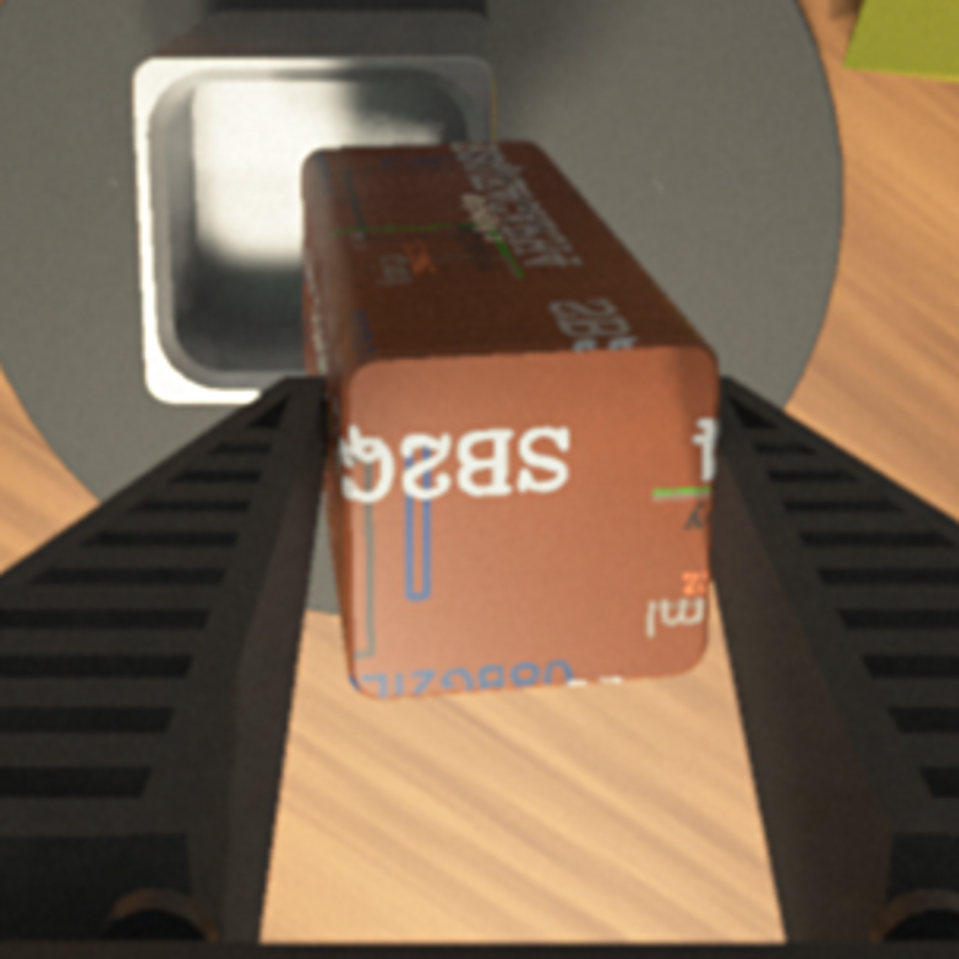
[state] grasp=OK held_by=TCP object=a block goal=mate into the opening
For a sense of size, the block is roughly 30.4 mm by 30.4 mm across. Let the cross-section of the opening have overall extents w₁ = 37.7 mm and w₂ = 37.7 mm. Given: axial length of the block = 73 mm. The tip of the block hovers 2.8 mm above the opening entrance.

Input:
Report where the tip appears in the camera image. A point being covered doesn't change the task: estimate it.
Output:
(425, 262)

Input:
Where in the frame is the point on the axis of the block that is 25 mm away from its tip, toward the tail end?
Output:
(452, 328)

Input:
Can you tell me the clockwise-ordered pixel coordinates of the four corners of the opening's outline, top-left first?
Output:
(159, 84), (467, 84), (467, 378), (172, 377)

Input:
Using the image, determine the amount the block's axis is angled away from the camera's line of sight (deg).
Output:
18

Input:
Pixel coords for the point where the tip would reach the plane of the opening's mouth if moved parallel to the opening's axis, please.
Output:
(425, 256)

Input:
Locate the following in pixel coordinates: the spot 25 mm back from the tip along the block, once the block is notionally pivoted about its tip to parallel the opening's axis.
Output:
(418, 320)

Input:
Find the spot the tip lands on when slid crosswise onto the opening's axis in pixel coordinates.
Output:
(314, 239)

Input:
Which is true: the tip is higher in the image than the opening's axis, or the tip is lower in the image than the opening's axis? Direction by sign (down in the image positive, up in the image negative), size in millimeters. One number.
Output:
2.9

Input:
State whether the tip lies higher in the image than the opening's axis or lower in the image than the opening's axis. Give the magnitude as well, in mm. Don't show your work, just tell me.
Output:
2.9 mm lower

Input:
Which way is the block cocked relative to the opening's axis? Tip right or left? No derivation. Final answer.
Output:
Left

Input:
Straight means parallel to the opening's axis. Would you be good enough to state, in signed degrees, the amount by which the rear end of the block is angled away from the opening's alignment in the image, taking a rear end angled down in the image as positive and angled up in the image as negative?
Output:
+2°

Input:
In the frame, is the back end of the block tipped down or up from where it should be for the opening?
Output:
down
